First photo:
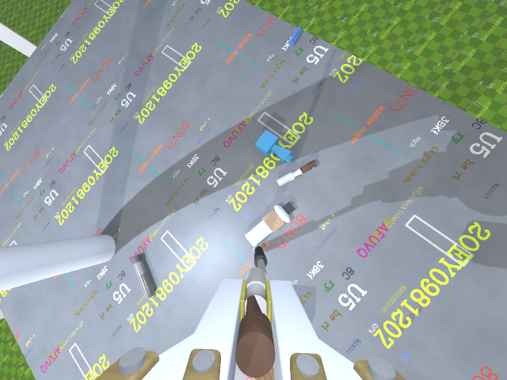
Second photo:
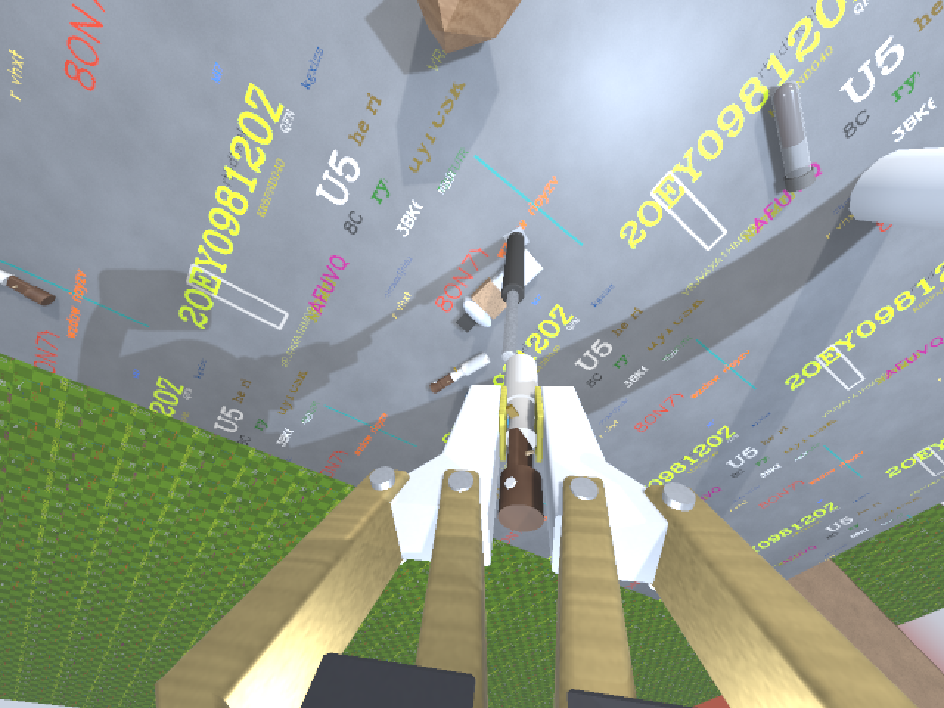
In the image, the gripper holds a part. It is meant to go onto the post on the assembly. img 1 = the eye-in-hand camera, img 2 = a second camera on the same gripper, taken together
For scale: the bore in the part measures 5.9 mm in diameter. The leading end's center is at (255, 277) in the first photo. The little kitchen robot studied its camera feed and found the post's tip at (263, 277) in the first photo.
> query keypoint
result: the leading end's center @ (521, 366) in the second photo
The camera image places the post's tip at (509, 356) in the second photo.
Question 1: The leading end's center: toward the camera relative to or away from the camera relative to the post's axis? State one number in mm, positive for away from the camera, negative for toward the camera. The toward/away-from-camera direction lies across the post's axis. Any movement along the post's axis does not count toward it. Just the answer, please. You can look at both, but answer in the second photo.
1
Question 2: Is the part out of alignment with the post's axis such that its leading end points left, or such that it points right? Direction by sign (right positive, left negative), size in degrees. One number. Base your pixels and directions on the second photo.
0
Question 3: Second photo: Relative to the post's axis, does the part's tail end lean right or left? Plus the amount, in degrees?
0°
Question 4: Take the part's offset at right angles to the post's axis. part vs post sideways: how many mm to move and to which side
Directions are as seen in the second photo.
4 mm, left
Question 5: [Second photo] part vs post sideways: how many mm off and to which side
4 mm, right
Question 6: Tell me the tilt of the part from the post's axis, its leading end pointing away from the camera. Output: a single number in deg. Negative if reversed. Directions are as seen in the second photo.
4
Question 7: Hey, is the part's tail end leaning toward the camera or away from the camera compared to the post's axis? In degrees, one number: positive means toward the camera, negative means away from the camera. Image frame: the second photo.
4
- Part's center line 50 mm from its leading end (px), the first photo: (255, 332)
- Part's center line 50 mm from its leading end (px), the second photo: (520, 484)
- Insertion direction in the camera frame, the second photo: [0.13, -0.58, 0.80]
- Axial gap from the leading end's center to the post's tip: 5 mm
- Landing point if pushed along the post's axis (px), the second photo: (521, 358)
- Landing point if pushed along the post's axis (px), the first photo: (255, 275)
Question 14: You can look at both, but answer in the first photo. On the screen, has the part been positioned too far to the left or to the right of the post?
It has been positioned too far to the left.
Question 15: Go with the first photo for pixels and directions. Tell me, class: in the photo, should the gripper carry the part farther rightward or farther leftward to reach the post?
It should carry it farther rightward.
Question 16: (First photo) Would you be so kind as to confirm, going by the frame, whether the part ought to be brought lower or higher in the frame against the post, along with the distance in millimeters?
Lower, 1 mm
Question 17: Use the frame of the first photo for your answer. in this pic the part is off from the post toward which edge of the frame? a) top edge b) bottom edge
a
